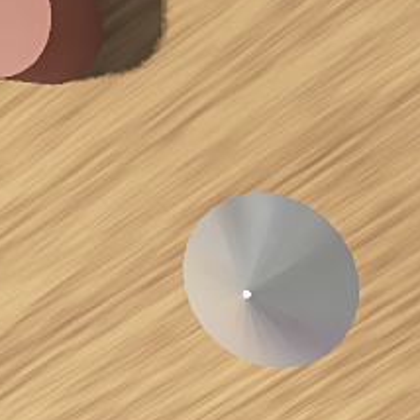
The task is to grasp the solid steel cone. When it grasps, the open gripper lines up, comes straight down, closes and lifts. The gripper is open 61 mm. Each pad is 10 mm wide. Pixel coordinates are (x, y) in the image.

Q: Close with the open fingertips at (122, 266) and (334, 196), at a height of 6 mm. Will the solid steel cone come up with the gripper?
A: No.
